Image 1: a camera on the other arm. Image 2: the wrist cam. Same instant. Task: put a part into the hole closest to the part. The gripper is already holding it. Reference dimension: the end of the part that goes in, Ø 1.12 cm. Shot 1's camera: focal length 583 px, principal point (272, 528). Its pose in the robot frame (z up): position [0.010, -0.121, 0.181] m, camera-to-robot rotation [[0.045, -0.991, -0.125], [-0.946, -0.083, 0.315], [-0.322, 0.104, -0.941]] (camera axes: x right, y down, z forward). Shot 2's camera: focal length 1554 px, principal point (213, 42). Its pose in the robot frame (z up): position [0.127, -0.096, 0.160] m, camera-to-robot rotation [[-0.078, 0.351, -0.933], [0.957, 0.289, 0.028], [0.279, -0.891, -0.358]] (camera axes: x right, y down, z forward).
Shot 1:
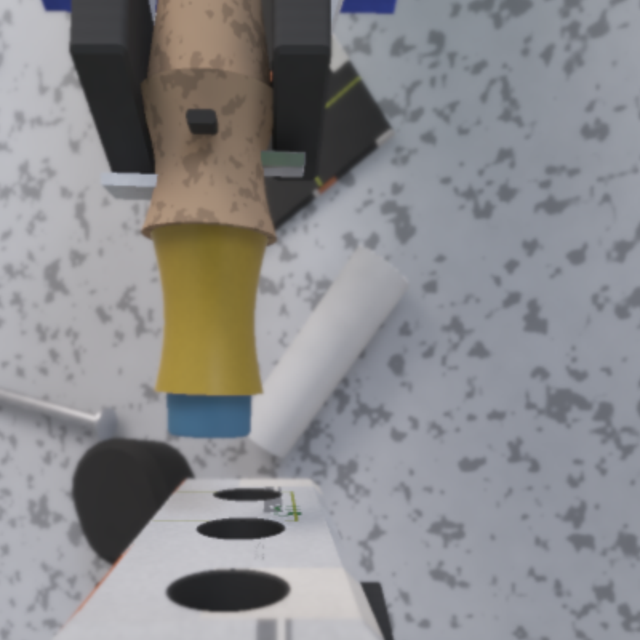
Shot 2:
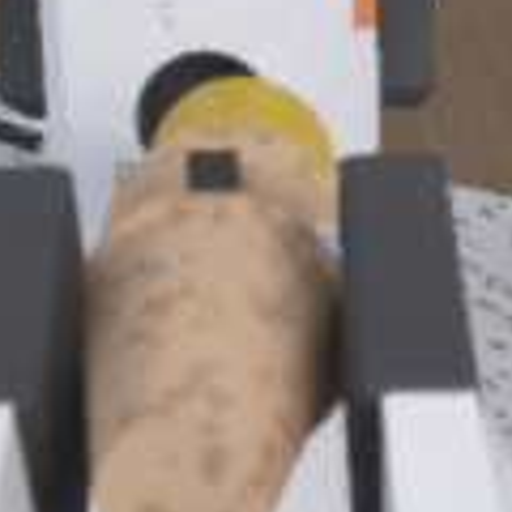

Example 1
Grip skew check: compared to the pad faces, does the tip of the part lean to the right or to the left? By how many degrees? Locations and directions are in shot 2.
Right, 2°

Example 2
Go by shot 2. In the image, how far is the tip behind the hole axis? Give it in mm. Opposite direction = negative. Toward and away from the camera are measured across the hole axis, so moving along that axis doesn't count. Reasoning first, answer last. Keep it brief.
Shot 2: tip at (246, 148), hole at (205, 119)
Shot 1: tip at (209, 433), hole at (240, 527)
Let g be the gap along the axis, d the offset away from shot 2's camera, and s the offset to the right in shot 2
s ≈ 3.7 mm
In shot 2 it looks 1.8 mm out along the axis: 0.28 g + 0.96 d - 0.05 s = 1.8
In shot 1 it looks 12.7 mm out along the axis: 0.97 g + 0.25 d + 0.05 s = 12.7
Solving: g = 13.4 mm, d = -1.8 mm
Answer: -1.8

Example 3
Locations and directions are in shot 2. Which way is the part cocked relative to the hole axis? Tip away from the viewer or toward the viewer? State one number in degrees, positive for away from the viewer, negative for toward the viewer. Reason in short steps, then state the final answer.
If it were straight, the part would be seen about 17° from end-on
It's seen about 16° from end-on
Its back end leans 17 - 16 = 1° toward the viewer, so its tip points away from the viewer
Answer: +1

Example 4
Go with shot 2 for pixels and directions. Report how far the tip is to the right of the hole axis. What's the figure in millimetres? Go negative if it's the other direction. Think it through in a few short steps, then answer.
Tip at (246, 148), hole at (205, 119)
Gap along the axis ≈ 13.4 mm
Pushed straight in, it lands at (249, 104)
Its miss has a component of 42.0 px to the right
Scale that way ≈ 11.22 px/mm
Offset = 42.0 / 11.22 = 3.7 mm
Answer: +3.7
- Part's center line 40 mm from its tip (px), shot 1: (210, 85)
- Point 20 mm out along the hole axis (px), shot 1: (238, 382)
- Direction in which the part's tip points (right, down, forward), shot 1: [-0.03, 0.96, 0.27]
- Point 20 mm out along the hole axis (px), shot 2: (194, 190)
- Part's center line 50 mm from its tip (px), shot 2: (196, 425)
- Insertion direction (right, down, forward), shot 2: [0.04, -0.22, 0.97]
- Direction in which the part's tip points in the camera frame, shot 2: [0.07, -0.21, 0.98]
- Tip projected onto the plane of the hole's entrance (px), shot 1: (212, 530)
